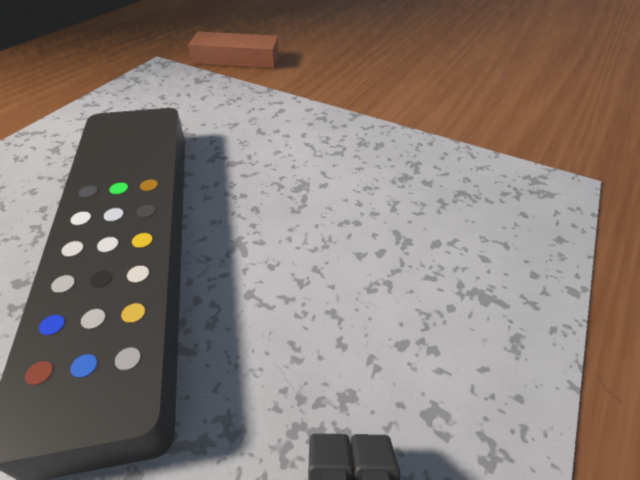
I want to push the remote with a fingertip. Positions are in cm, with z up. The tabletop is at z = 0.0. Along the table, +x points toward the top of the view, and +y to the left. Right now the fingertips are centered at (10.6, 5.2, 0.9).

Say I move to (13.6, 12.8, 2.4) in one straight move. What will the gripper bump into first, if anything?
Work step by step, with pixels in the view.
Path of the gripper's tip: (349, 451) to (87, 323)
Height above the table: 0.9 cm to 2.4 cm
After 4.5 cm, a finger hits the remote at (159, 405).
Answer: The remote
